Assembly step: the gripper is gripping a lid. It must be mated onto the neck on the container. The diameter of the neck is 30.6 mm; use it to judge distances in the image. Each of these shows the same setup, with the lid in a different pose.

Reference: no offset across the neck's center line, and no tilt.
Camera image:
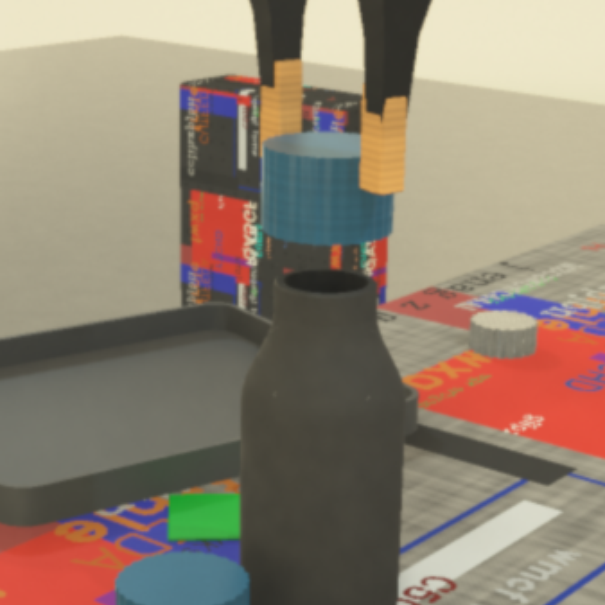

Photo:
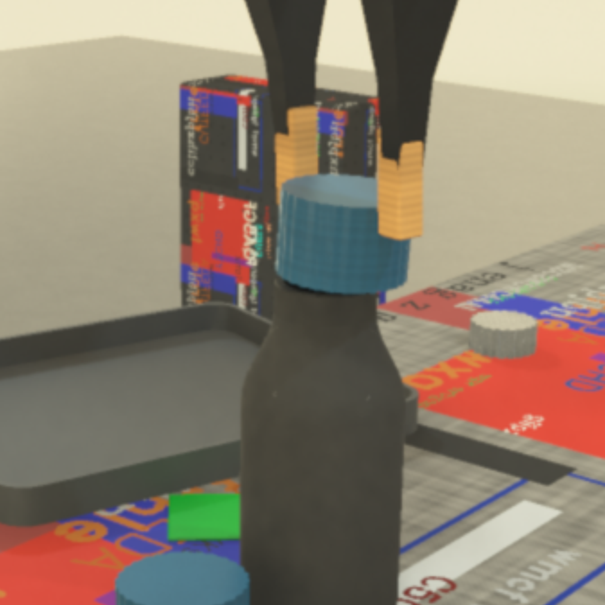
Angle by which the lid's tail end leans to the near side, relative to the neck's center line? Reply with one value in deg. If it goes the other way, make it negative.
1

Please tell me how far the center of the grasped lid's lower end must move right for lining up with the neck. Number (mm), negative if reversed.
-4.5

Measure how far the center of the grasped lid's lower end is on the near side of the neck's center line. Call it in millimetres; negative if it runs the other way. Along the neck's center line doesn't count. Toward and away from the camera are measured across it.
6.3

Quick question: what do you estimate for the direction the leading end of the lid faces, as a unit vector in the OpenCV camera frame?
[-0.08, 0.93, 0.35]

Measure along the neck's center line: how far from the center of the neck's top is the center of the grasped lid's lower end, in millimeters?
4.2 mm

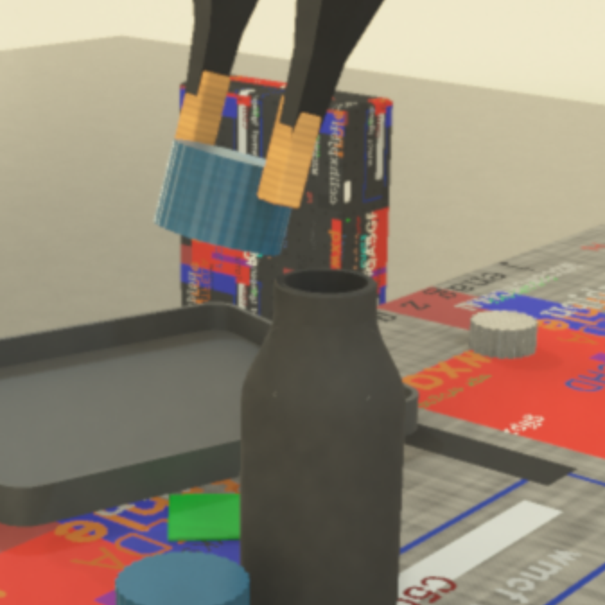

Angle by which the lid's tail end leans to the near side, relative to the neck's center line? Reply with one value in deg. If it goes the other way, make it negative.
-8

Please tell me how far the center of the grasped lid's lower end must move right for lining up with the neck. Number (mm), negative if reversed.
32.2

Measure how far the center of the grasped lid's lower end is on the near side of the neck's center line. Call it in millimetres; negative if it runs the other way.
-7.6

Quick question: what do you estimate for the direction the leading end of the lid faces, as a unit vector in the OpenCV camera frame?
[-0.26, 0.95, 0.18]

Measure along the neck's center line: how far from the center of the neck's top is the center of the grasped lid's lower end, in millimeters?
10.7 mm

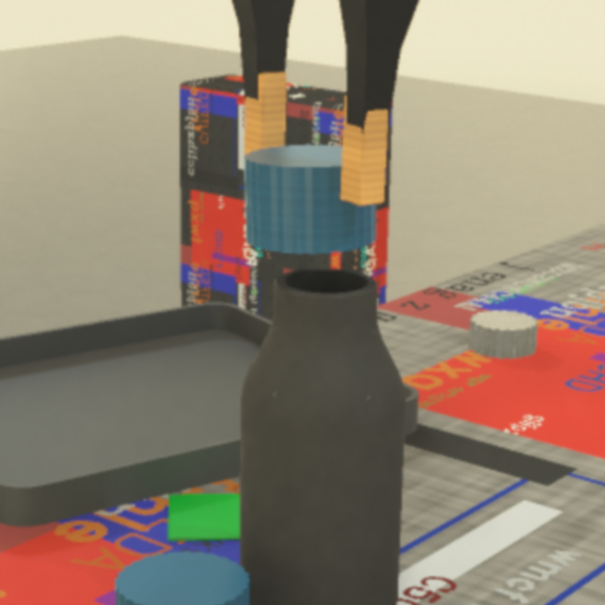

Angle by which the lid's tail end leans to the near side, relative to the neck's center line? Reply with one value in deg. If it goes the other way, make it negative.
-2

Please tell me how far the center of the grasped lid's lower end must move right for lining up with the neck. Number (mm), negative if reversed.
4.7

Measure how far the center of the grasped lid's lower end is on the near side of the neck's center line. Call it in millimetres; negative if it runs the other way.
-5.8

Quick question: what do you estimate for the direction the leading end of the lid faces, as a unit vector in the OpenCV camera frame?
[0.00, 0.95, 0.31]

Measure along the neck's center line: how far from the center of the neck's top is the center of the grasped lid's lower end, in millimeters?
11.1 mm

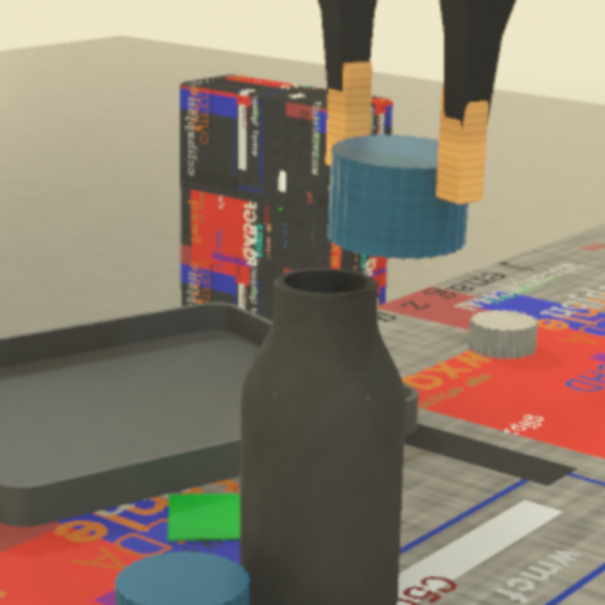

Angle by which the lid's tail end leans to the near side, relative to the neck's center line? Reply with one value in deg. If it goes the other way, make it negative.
2

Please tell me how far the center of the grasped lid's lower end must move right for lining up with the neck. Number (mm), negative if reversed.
-19.7

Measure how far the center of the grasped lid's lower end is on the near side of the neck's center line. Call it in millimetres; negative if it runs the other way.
22.9

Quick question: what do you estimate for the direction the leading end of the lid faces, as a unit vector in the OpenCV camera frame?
[-0.05, 0.93, 0.37]

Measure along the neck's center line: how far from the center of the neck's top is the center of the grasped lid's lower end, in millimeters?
19.4 mm

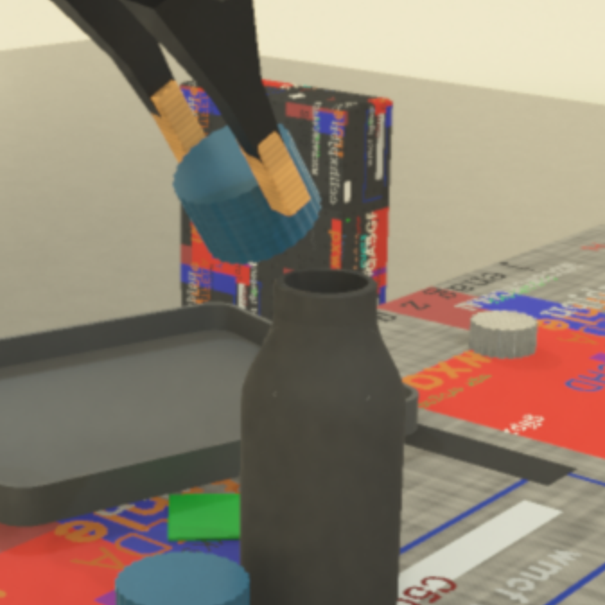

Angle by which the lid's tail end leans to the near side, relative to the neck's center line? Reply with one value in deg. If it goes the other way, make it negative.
24

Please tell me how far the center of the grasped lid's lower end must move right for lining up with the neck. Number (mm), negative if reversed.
19.1

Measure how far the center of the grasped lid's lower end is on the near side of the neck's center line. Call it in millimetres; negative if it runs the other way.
-28.3

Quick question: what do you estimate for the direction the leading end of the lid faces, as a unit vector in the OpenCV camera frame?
[0.34, 0.67, 0.66]

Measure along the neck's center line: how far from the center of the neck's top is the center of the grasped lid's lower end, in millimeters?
10.5 mm

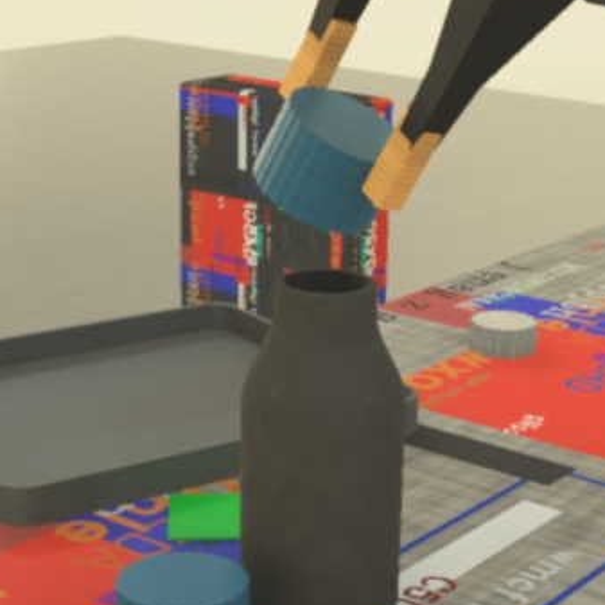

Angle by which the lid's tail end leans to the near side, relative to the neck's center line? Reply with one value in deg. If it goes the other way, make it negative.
15

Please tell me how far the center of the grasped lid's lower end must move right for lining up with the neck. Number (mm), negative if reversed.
4.3

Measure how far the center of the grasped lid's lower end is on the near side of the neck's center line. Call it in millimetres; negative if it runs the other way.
-5.8

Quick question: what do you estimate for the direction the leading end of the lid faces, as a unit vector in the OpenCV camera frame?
[-0.44, 0.74, 0.50]

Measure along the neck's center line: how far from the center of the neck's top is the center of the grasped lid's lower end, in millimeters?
24.4 mm
